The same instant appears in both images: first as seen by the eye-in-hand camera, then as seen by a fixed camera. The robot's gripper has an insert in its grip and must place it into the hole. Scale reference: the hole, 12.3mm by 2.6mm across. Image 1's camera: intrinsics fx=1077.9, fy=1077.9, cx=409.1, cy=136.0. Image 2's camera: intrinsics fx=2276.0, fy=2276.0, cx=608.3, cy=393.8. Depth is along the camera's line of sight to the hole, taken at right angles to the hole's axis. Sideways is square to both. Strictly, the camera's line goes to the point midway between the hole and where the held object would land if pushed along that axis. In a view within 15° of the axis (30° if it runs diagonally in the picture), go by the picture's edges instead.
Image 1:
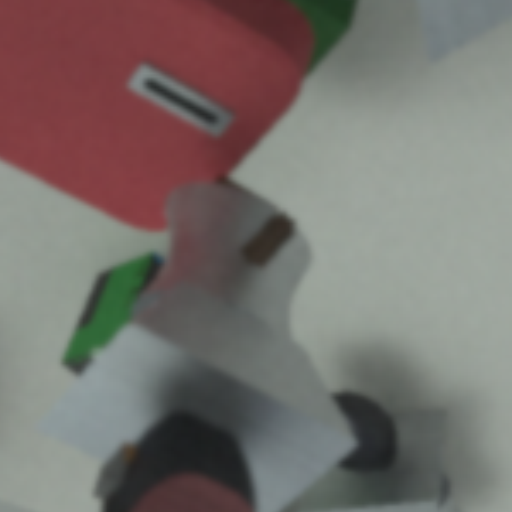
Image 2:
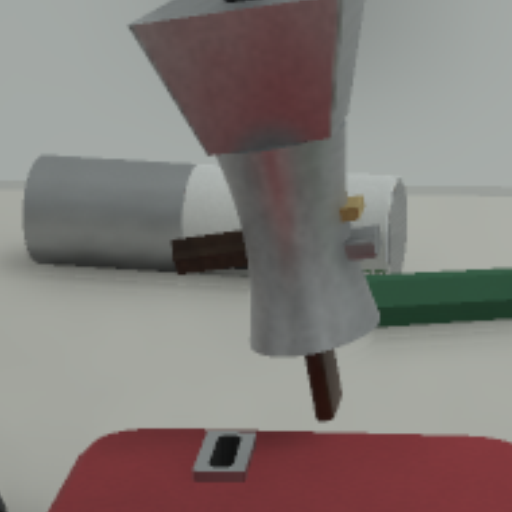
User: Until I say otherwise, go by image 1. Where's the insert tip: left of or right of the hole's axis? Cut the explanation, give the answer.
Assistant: Right
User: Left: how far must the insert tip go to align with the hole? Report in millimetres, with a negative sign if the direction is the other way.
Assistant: 14
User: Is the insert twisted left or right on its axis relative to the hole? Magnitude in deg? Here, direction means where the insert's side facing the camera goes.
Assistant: 2.7° right
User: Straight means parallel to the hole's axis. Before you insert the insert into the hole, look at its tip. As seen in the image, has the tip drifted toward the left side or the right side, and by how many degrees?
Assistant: The left side, 2.9 degrees
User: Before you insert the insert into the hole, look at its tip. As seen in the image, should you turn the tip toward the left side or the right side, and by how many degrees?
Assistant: The right side, 2.9 degrees
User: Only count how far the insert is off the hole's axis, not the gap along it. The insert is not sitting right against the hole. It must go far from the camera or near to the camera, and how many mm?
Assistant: Near to the camera, by 14 mm.
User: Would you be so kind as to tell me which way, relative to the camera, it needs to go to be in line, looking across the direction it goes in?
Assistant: Toward the camera
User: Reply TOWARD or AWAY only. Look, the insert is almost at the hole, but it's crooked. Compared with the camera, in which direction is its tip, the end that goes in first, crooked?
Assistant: AWAY
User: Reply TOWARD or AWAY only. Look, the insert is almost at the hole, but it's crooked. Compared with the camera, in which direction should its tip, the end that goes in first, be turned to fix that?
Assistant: TOWARD
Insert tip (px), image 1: (248, 194)
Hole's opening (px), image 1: (181, 101)
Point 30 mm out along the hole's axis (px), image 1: (115, 260)
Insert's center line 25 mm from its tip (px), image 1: (224, 307)
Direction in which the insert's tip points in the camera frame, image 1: [0.01, -0.57, 0.82]
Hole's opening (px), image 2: (225, 450)
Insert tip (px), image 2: (329, 408)
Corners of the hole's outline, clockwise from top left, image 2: (218, 435), (242, 435), (232, 467), (207, 466)
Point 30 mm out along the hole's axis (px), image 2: (225, 171)
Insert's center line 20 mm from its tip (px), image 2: (298, 237)
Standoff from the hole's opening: 0 mm
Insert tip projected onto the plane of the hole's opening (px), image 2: (329, 411)
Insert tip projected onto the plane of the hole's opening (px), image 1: (248, 193)
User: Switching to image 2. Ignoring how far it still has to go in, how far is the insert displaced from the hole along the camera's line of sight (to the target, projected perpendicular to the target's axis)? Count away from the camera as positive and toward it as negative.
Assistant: +16 mm
